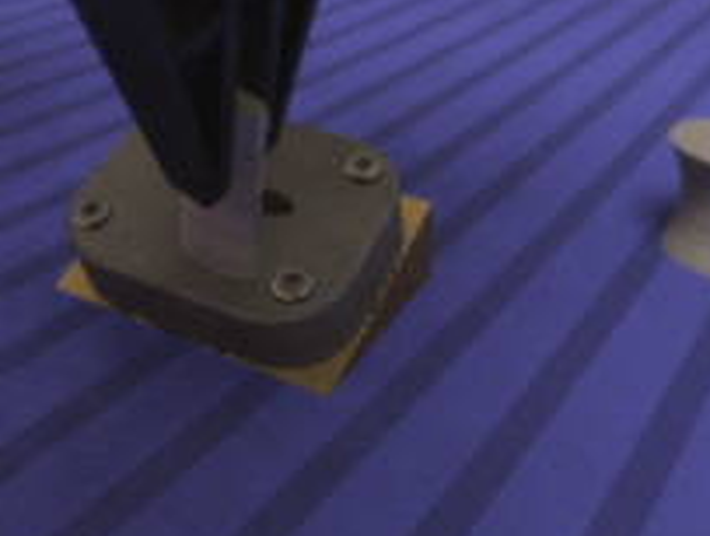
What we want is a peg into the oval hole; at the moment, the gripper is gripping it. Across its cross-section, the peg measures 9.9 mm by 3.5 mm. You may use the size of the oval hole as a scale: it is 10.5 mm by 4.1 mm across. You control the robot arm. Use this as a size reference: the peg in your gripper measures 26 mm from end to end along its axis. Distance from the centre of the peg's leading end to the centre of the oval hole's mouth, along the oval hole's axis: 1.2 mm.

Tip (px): (217, 256)
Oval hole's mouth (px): (257, 199)
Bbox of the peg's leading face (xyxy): [181, 236, 254, 278]
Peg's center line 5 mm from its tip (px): (218, 228)
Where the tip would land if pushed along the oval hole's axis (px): (219, 263)
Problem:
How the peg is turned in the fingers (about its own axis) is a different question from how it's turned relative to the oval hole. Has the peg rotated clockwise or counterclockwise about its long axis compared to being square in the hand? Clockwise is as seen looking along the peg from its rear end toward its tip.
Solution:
Counterclockwise
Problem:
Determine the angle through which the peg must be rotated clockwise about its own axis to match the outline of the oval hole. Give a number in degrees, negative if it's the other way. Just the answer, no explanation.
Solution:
-1
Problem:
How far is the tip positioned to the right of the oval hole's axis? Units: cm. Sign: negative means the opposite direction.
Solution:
-0.66
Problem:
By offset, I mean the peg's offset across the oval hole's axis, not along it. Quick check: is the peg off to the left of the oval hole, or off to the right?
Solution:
It's off to the left.
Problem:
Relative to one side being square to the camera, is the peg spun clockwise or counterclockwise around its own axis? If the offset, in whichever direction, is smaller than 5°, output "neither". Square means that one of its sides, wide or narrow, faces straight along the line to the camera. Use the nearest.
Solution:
Clockwise
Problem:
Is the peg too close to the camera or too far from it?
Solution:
Too close
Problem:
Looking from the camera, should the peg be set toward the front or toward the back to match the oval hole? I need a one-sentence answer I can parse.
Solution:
It should be set toward the back.
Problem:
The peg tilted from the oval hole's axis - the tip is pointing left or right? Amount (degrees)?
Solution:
Left, 13°
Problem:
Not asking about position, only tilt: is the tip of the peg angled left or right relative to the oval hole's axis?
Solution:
Left
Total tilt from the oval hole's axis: 13°
